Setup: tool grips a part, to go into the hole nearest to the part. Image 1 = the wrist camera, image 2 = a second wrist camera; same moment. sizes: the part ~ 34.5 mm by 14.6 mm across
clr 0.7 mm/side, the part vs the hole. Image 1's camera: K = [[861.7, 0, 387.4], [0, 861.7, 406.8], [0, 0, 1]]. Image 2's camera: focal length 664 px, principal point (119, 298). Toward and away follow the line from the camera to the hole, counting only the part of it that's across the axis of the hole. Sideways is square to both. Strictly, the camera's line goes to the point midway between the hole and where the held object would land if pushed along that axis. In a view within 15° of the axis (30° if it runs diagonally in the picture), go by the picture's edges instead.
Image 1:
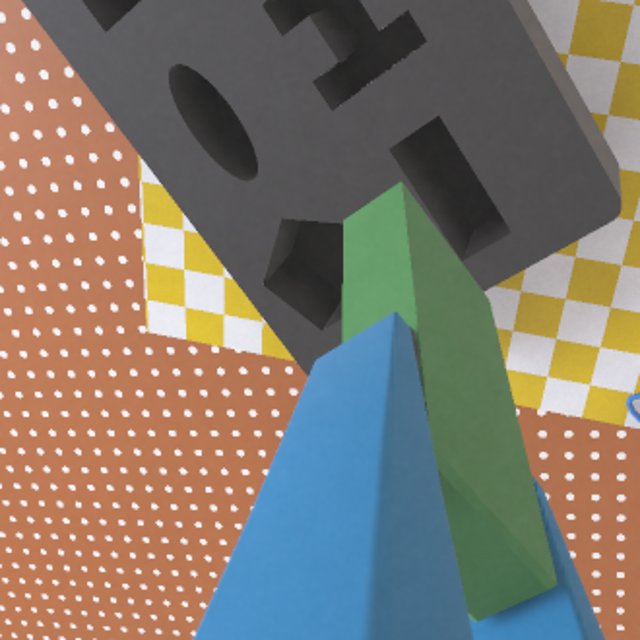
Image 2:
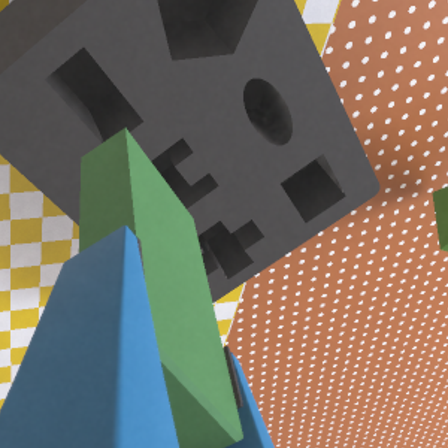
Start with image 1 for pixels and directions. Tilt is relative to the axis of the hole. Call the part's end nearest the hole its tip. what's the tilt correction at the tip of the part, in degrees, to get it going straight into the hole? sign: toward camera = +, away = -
-1.6°

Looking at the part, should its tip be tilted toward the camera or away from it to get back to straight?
away

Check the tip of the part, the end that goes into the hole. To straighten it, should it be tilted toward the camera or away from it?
Away from it

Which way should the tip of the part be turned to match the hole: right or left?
Right
